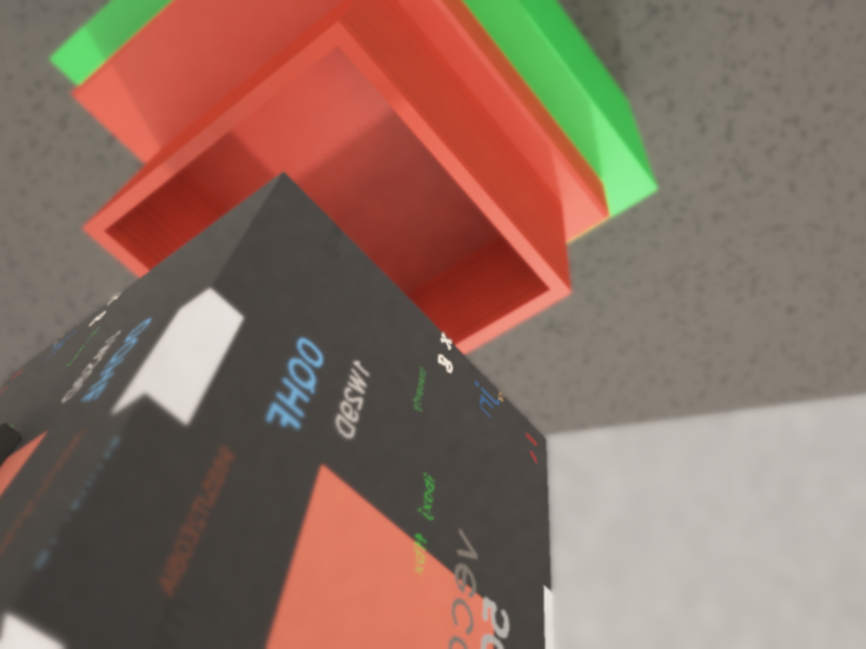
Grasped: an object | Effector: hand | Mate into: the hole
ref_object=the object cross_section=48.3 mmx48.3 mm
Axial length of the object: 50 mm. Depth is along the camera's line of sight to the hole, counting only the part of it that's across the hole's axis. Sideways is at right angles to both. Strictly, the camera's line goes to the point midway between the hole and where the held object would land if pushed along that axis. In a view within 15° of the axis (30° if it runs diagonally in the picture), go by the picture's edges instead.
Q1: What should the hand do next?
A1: Shift the object 0.15 cm left. Then guide it straight in.
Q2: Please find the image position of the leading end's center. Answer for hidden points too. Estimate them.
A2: x=285, y=401
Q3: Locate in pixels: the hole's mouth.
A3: x=329, y=260
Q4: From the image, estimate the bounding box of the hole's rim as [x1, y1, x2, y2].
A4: [103, 44, 551, 421]
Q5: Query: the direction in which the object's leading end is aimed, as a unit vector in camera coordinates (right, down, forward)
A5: [0.03, -0.48, 0.87]
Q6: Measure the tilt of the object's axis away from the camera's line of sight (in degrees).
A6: 47°
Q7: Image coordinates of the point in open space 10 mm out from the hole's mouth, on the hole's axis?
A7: x=315, y=297
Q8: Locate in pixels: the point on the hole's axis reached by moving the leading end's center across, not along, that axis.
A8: x=276, y=393
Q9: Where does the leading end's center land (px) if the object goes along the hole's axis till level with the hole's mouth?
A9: x=336, y=268
